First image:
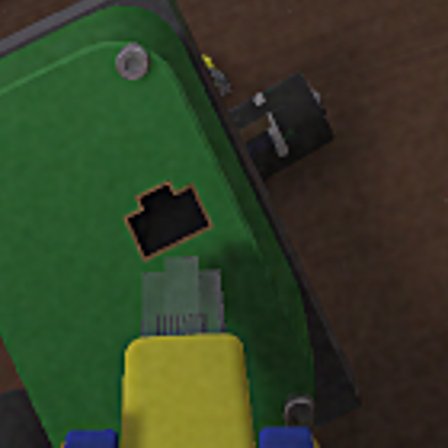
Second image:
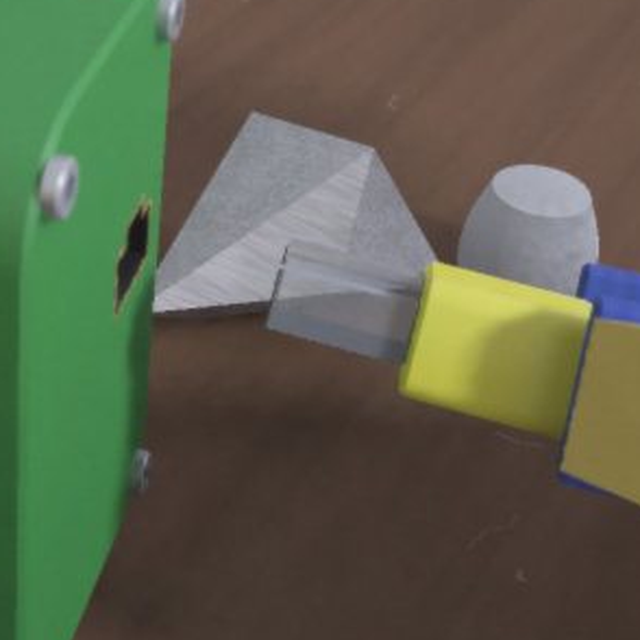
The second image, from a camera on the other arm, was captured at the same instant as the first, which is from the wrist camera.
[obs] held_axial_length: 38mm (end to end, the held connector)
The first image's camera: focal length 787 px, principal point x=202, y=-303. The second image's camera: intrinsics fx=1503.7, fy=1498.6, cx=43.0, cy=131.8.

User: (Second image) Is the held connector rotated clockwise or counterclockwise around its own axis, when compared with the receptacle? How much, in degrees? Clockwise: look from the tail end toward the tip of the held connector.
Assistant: Clockwise, 26°
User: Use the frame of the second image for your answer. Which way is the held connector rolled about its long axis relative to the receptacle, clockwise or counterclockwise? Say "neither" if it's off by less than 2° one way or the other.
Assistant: Clockwise
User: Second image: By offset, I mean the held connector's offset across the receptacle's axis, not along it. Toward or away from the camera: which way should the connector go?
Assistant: Toward the camera
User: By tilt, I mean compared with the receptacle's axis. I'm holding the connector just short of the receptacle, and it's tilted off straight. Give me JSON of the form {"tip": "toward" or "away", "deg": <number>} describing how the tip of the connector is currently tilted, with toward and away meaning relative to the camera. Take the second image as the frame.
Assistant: {"tip": "toward", "deg": 3}
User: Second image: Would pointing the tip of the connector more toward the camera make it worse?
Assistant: Yes
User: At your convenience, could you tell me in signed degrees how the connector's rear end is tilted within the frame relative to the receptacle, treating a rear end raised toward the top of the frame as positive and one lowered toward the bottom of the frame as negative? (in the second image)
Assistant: -3°
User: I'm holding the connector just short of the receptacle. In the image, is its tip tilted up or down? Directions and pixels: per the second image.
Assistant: Up
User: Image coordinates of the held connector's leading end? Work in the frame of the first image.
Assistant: x=181, y=291
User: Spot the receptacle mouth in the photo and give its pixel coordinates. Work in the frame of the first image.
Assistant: x=168, y=222
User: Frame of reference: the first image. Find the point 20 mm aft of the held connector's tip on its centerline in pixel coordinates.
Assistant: x=185, y=414
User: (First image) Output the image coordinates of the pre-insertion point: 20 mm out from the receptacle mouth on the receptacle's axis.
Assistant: x=163, y=308
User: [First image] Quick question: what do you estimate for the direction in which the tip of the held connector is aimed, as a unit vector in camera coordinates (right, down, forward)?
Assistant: [-0.06, -0.03, 1.00]
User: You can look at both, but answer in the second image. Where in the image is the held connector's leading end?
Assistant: x=276, y=288
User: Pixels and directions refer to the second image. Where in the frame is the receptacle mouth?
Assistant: x=132, y=258
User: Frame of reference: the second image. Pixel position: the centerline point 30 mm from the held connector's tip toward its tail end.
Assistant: x=555, y=363
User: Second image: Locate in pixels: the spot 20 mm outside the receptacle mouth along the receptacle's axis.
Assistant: x=310, y=297
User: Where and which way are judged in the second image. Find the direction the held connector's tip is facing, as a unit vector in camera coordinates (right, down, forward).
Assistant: [-0.94, -0.24, 0.23]
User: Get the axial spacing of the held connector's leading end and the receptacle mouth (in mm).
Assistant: 16.0 mm
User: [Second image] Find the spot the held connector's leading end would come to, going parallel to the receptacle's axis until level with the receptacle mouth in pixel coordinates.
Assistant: x=137, y=257
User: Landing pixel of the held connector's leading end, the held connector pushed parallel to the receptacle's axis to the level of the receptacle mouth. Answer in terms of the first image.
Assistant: x=182, y=223
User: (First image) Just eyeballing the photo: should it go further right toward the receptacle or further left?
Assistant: It should go further left.
